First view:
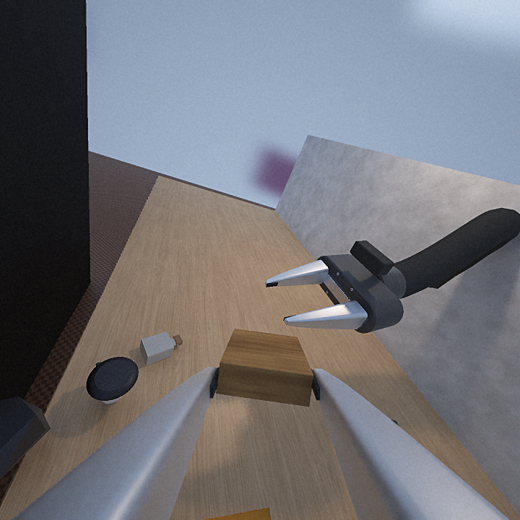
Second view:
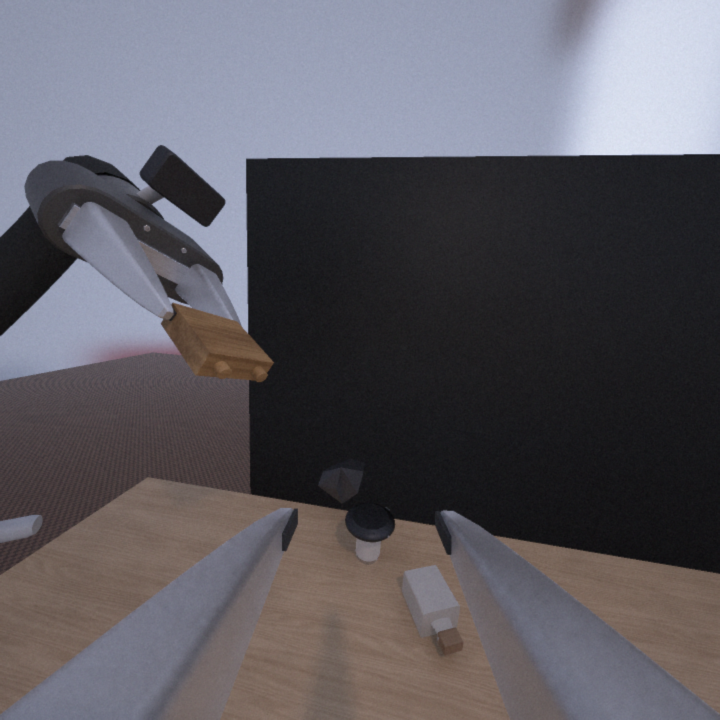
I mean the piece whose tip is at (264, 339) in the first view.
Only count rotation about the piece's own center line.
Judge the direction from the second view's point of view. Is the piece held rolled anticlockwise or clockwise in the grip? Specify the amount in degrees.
anticlockwise, 7°
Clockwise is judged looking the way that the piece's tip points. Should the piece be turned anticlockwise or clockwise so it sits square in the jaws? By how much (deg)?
anticlockwise, 7°
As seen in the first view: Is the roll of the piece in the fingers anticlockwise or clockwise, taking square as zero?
clockwise
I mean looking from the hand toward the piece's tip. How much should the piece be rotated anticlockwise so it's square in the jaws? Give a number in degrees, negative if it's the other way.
7
